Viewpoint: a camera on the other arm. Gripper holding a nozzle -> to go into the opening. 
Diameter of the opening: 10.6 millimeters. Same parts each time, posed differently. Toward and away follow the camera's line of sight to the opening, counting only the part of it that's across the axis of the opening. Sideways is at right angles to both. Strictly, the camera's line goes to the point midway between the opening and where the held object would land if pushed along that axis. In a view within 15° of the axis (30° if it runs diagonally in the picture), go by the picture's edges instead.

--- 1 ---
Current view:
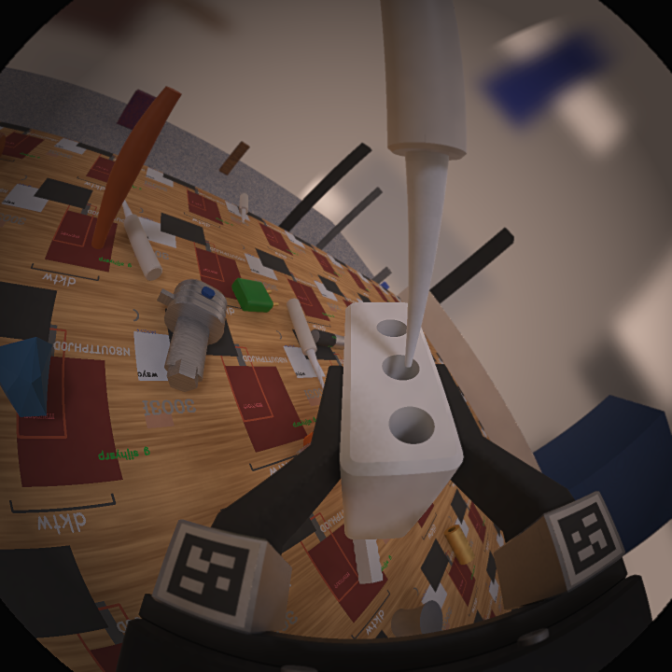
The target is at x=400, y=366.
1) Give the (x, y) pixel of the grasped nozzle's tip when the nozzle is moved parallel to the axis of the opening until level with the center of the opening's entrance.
x=407, y=368

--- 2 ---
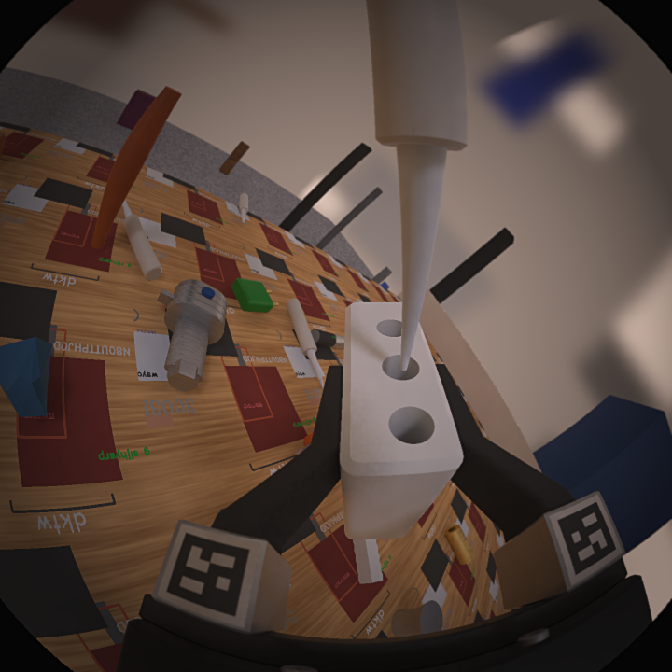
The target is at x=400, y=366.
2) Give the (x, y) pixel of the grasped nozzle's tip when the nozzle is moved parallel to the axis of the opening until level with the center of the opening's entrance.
x=402, y=373

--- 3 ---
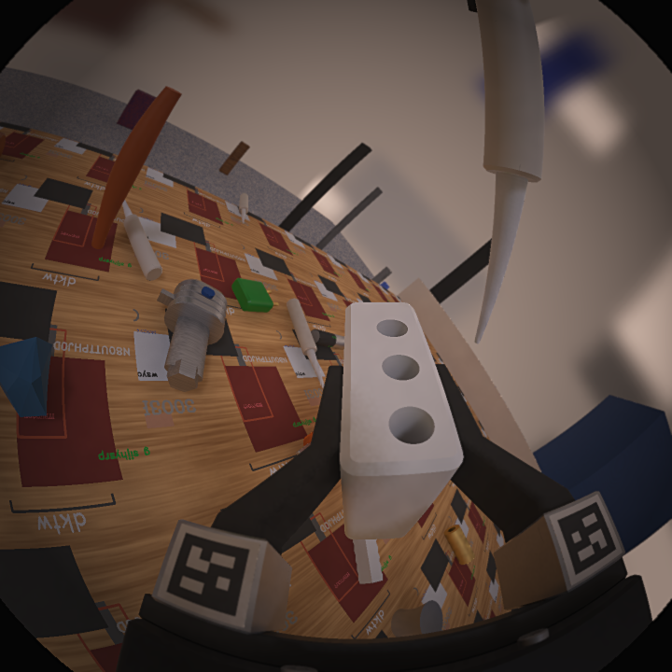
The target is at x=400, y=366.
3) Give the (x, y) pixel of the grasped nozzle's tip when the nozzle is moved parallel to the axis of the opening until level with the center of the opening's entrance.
x=476, y=342
